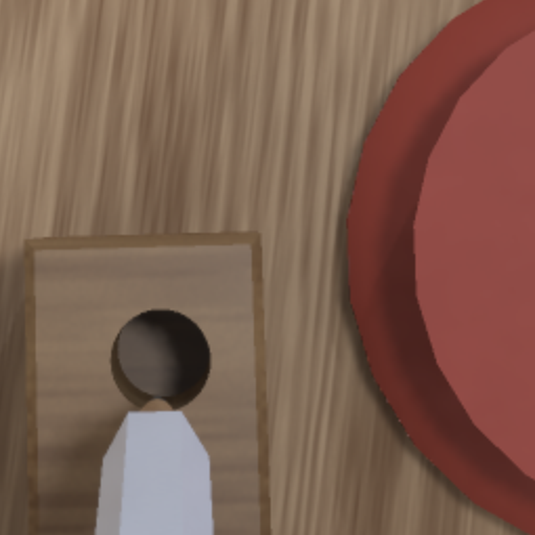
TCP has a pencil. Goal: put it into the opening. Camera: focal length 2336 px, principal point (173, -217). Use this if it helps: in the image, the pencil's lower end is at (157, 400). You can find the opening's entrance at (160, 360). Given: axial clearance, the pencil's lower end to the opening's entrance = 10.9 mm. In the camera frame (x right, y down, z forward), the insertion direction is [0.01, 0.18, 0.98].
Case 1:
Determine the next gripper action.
Swing the pencil's back end 11° toward the top of the picture, pivoting on its leading end. Shift the pencil 3.8 mm toward the top of the picture. Then push it straight in.
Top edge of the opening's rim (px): (160, 309)
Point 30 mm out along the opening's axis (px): (155, 377)
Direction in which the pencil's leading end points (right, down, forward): [0.00, 0.00, 1.00]
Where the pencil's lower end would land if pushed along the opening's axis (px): (159, 393)
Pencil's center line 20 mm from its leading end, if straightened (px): (153, 415)
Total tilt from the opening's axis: 11°
